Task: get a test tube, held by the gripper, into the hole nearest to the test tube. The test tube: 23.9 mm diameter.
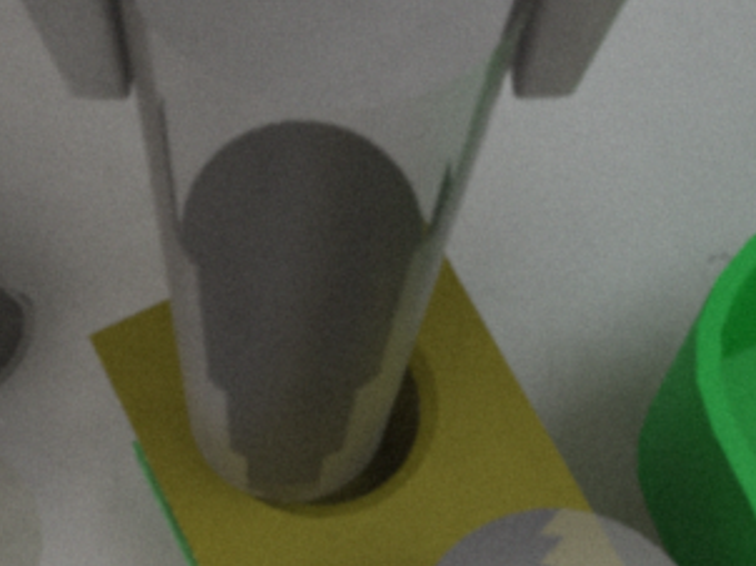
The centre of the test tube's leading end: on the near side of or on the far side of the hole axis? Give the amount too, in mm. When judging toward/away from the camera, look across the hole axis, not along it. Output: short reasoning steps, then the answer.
Leading end at (287,408), hole at (321,404)
Gap along the axis ≈ 0.7 mm
Pushed straight in, it lands at (287,410)
Its miss has a component of 5.5 px to the near side
Scale that way ≈ 7.79 px/mm
Offset = 5.5 / 7.79 = 0.7 mm
=> near side, 0.7 mm
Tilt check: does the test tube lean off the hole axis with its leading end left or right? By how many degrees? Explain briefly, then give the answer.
Leading end at (287,408)
50 mm back along its center line: (305,199)
If it were straight, that would be at (273,199)
The difference has a component of 31.8 px right
At about 12.57 px/mm, that's 31.8 / 12.57 = 2.5 mm
Its tail end leans asin(2.5 / 50) = 3° that way, so its leading end points left
=> left, 3°
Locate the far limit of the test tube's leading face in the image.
(285,326)
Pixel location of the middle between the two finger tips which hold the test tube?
(321,73)
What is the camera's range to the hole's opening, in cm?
14.4 cm
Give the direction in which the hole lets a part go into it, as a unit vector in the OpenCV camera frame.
[0.03, 0.21, 0.98]
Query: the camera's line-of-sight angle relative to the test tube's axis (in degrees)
19°
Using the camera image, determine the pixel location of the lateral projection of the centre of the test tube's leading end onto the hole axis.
(321,402)
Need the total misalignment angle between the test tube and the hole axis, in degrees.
3°
